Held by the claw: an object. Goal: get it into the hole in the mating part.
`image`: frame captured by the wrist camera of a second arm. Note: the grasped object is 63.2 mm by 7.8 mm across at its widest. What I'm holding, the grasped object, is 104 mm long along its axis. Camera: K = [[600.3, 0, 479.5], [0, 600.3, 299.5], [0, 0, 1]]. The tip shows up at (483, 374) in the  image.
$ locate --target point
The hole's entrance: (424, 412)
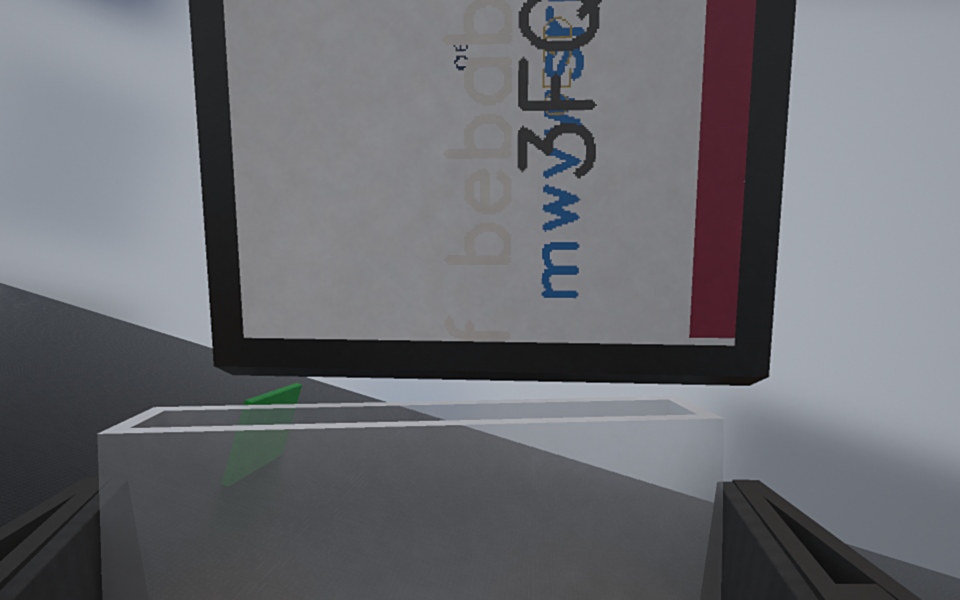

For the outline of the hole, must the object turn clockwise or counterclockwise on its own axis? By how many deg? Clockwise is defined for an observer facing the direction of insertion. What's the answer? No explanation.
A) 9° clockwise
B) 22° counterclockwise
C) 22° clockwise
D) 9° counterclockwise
D
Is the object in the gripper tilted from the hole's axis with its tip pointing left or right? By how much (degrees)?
0°
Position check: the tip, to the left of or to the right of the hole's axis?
Right
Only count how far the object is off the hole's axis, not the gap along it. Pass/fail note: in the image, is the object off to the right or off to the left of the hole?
Off to the right
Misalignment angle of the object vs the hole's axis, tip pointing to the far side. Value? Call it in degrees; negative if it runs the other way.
6
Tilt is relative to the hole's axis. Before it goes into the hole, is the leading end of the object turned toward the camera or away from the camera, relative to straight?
away
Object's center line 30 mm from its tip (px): (483, 117)
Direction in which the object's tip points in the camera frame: [0.00, 0.99, 0.15]
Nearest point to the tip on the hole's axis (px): (423, 375)
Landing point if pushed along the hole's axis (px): (484, 411)
